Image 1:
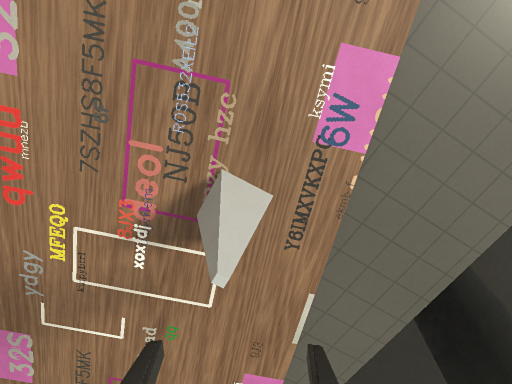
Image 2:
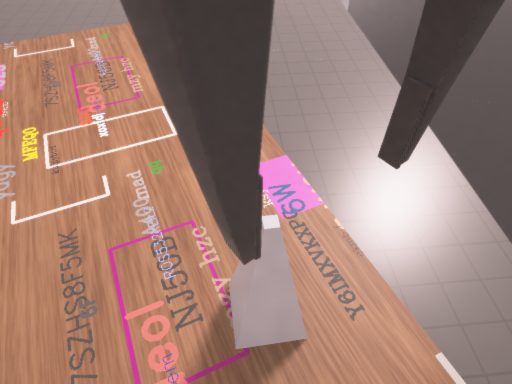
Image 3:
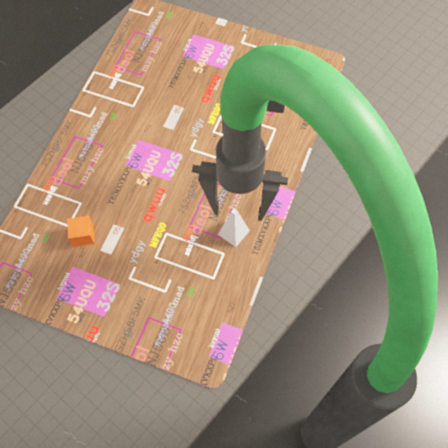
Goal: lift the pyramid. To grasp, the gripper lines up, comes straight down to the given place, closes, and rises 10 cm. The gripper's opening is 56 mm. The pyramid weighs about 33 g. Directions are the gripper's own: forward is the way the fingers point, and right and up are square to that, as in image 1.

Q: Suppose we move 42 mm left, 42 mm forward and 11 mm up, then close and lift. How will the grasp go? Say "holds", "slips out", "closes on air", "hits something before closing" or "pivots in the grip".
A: hits something before closing

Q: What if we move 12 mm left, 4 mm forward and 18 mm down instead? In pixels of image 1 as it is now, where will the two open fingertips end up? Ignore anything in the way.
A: [143, 369] and [275, 373]

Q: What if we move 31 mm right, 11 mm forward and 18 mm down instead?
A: [245, 358] and [374, 362]
